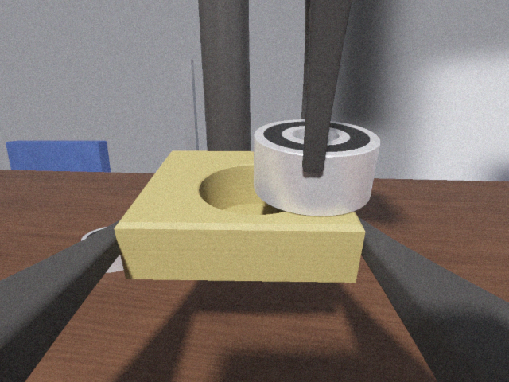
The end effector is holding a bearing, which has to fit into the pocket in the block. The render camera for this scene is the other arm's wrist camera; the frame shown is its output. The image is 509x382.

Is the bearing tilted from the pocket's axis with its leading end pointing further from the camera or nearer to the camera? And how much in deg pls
0°

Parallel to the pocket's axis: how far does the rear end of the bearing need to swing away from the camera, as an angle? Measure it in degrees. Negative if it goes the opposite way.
0

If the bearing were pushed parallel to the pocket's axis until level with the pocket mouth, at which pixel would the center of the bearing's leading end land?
(310, 188)

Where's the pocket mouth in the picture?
(255, 185)

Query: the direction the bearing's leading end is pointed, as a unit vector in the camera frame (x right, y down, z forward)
[0.00, 0.89, 0.45]

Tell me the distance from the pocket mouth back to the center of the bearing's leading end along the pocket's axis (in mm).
0.6

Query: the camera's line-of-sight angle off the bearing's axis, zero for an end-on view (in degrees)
65

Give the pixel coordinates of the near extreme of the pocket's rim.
(249, 213)

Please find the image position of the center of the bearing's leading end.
(310, 186)

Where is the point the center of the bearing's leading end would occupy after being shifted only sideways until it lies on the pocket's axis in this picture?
(255, 183)
